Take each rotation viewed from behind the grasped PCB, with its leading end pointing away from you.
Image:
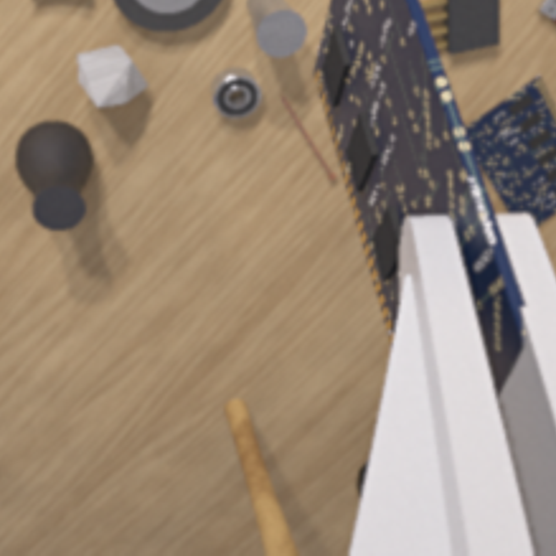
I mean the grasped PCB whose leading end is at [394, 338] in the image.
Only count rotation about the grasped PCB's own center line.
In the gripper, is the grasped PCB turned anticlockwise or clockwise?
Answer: Anticlockwise
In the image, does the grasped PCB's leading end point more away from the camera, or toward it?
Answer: Away
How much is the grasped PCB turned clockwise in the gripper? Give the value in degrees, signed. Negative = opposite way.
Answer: -13.6
